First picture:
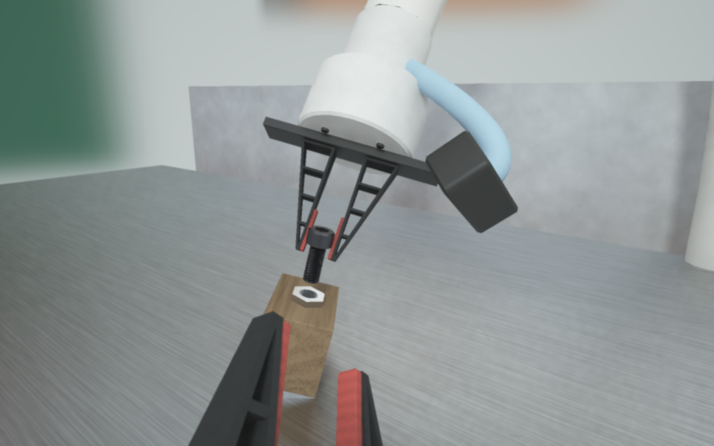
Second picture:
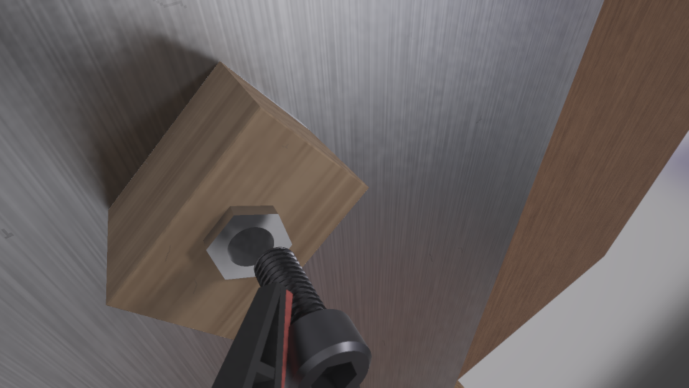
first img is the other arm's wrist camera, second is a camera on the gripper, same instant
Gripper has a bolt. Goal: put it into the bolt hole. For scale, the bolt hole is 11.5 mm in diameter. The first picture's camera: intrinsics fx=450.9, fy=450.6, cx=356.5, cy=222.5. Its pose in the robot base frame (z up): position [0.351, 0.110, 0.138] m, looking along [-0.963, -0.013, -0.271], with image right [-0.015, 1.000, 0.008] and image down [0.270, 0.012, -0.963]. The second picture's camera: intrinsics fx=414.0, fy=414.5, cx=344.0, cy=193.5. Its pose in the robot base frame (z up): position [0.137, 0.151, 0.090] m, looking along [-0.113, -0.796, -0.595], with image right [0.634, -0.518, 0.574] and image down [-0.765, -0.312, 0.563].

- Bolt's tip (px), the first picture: [310, 280]
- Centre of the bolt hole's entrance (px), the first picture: [308, 293]
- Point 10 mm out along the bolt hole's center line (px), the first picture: [312, 278]
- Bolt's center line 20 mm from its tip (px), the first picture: [317, 249]
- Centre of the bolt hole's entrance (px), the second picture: [251, 247]
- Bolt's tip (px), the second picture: [274, 263]
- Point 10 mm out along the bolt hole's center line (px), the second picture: [262, 272]
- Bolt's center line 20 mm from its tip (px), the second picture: [307, 328]
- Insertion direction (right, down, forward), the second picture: [-0.43, -0.47, 0.77]
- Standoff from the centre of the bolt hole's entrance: 10.3 mm
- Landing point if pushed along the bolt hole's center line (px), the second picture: [261, 238]
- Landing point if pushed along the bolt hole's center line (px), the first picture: [306, 295]

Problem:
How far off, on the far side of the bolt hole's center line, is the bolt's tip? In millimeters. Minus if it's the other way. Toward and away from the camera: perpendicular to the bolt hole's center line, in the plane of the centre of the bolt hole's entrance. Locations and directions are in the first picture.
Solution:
-3.2

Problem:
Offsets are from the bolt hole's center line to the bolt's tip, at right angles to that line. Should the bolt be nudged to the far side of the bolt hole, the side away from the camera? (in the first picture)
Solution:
Yes

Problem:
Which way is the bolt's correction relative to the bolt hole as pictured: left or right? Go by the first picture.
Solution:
Right

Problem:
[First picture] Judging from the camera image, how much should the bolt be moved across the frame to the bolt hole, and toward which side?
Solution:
0.8 mm toward the right

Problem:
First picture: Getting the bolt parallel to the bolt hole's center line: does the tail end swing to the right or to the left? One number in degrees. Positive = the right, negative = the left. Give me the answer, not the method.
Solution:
1
